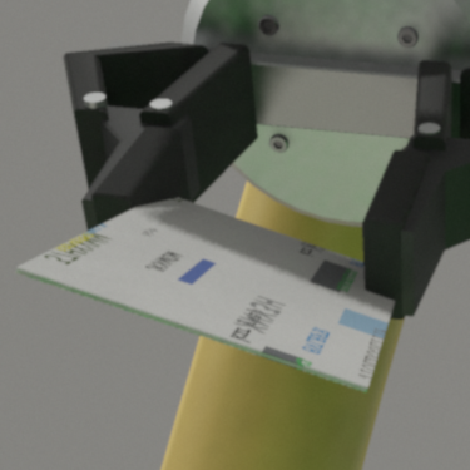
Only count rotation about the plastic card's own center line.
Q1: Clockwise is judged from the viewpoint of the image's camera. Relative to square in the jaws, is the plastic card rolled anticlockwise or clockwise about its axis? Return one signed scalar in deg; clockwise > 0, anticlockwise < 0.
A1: 15
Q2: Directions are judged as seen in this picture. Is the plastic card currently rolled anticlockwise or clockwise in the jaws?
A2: Clockwise
